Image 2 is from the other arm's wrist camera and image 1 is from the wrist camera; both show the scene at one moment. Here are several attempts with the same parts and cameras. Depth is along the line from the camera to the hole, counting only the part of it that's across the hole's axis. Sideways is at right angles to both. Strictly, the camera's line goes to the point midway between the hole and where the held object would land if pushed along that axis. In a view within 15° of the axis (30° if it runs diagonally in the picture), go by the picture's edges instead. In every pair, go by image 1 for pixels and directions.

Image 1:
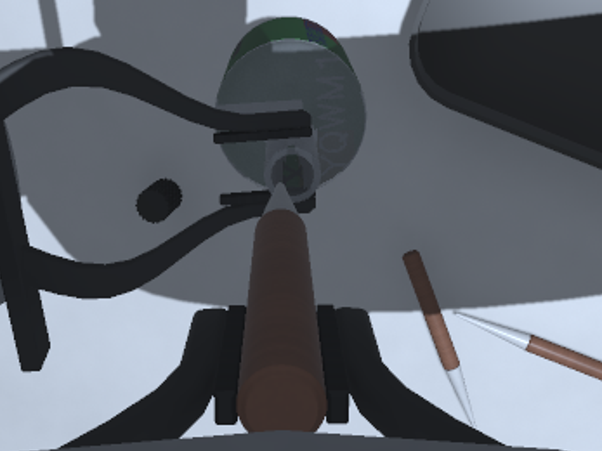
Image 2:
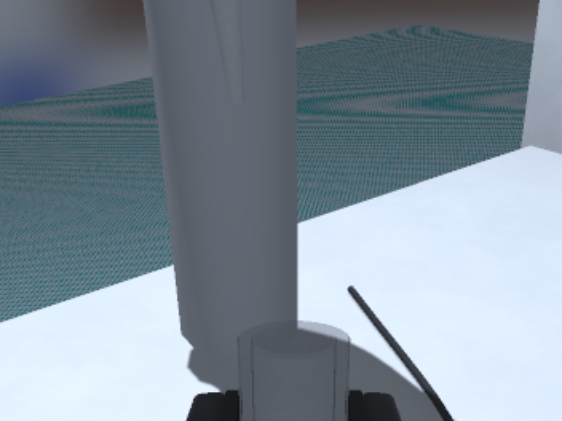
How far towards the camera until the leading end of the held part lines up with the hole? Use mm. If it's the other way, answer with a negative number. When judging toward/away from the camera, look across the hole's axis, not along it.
-6
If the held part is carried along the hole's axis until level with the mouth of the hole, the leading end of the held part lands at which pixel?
(280, 152)

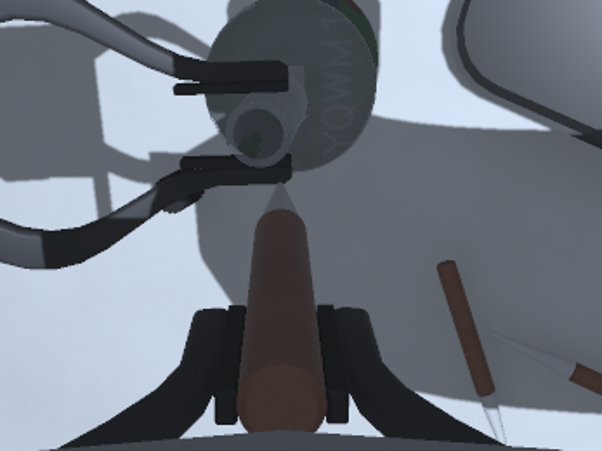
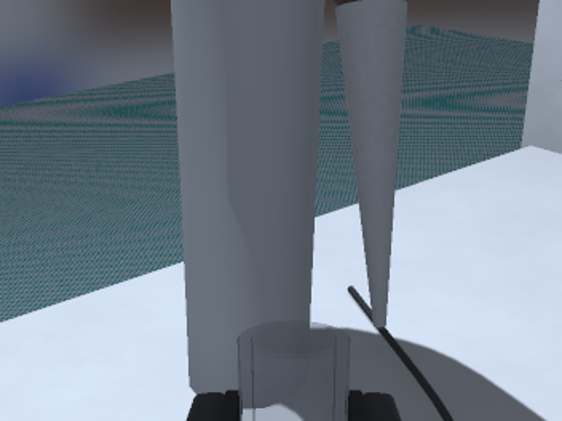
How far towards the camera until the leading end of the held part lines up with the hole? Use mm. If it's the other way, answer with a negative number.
8
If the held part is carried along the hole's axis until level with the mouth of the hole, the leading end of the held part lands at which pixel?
(280, 186)

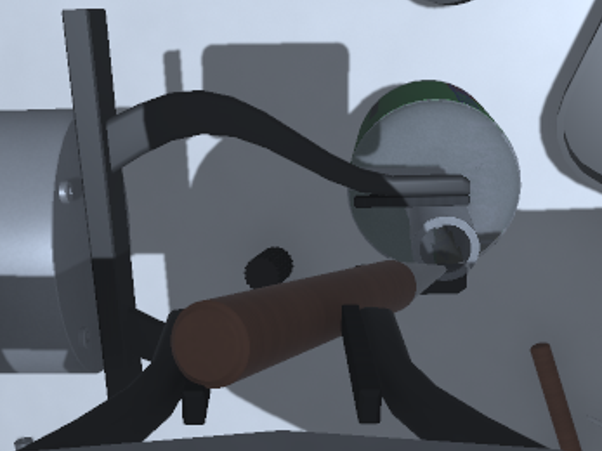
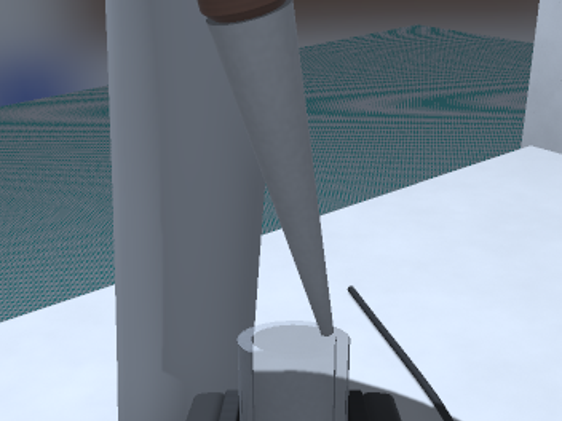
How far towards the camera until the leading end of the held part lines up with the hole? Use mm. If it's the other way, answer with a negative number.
4
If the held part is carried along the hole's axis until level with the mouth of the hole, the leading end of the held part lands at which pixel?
(442, 267)

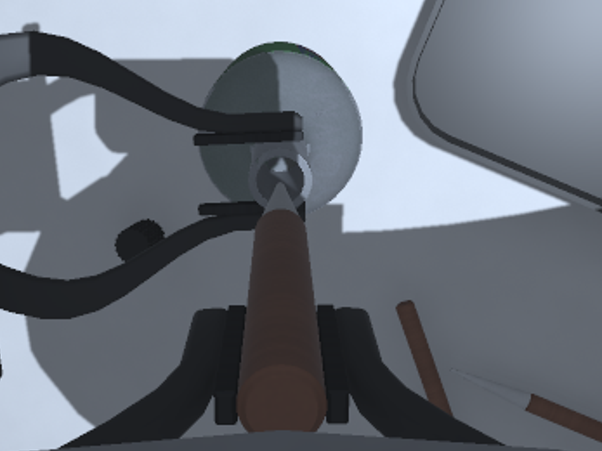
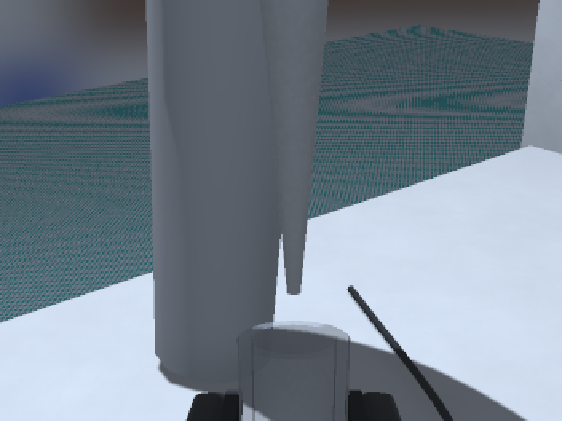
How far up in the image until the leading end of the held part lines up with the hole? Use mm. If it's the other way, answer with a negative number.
0
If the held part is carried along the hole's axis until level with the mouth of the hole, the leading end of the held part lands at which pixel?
(280, 180)

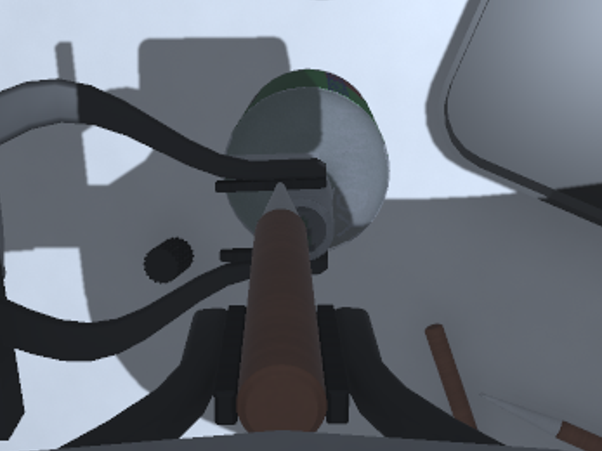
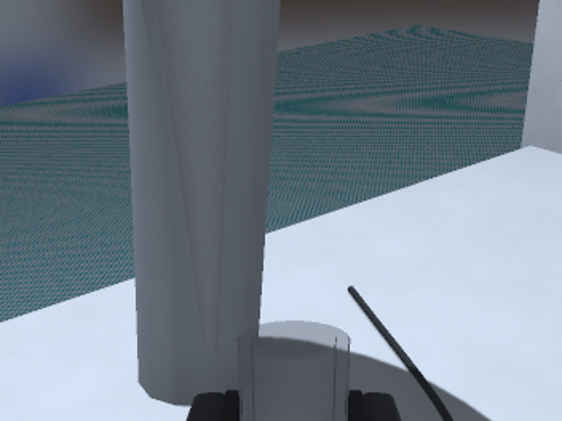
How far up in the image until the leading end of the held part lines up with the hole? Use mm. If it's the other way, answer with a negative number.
-11
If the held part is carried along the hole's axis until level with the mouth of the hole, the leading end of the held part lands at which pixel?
(280, 186)
